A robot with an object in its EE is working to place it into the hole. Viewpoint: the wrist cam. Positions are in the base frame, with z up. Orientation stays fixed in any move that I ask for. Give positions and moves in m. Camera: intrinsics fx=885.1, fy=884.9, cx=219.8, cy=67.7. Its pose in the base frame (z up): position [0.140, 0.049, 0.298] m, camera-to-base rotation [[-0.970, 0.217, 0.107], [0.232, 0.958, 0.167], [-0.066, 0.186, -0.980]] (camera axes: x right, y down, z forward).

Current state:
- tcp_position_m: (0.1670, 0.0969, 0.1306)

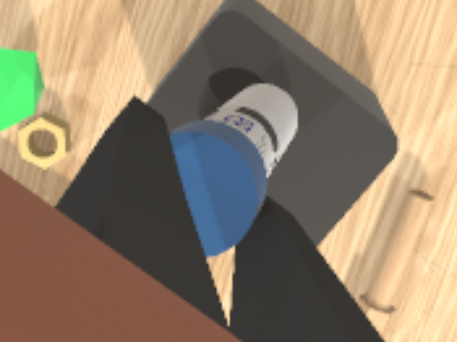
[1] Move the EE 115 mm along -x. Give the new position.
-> (0.0520, 0.0969, 0.1306)
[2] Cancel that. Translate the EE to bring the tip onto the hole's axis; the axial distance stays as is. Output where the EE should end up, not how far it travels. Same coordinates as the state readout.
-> (0.1747, 0.0923, 0.1306)
